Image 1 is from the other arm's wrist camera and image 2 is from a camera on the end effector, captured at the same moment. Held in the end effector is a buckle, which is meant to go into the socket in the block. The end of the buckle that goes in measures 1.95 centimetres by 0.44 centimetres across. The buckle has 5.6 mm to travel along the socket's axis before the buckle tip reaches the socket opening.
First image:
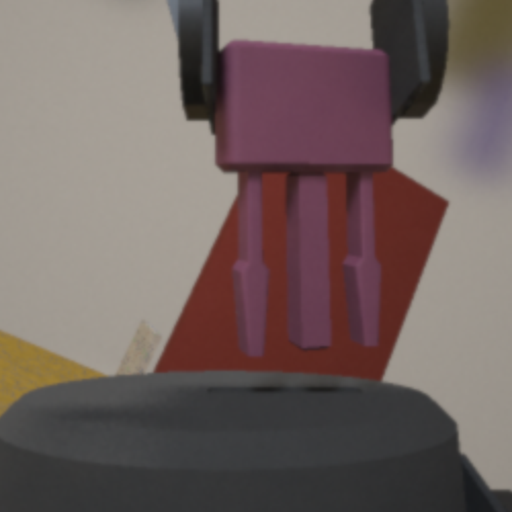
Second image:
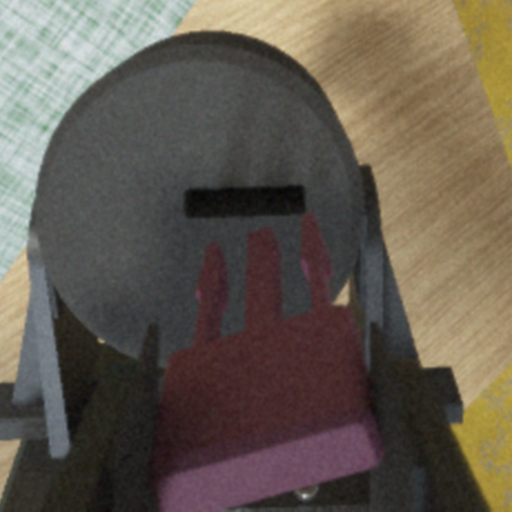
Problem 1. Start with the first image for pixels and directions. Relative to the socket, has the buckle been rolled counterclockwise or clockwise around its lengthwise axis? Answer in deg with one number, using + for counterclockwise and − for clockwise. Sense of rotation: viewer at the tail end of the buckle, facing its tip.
17
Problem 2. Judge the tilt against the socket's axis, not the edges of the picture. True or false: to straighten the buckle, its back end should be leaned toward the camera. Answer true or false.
false
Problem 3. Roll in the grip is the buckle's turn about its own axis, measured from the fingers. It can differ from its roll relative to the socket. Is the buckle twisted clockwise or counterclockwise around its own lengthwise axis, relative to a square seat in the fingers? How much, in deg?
18° counterclockwise
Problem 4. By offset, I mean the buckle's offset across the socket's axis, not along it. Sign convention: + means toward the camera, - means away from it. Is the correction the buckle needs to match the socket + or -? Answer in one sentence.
The correction is -.
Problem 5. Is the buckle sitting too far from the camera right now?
No
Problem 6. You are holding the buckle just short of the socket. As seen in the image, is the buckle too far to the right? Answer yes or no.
Yes
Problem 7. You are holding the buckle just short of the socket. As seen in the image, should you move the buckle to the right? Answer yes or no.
No
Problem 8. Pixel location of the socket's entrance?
(284, 389)
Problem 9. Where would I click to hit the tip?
(309, 346)
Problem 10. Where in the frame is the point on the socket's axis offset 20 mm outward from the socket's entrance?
(280, 235)
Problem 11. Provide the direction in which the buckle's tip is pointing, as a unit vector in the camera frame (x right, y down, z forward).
[0.01, 0.99, -0.12]
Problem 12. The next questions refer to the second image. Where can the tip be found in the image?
(264, 240)
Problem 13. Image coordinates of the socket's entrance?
(245, 201)
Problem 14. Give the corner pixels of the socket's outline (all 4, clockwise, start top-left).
(183, 188), (305, 184), (306, 214), (184, 218)
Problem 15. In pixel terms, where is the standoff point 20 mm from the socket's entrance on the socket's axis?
(241, 255)
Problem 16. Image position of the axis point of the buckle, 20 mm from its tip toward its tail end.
(264, 333)
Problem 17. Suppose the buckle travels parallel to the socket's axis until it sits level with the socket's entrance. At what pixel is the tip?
(264, 226)
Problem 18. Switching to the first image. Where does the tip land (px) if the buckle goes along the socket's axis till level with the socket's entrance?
(311, 394)
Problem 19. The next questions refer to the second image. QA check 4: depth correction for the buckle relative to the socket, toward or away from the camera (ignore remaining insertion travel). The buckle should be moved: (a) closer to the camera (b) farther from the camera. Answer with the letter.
a
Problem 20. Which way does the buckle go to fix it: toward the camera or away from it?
Toward the camera, 4 mm.
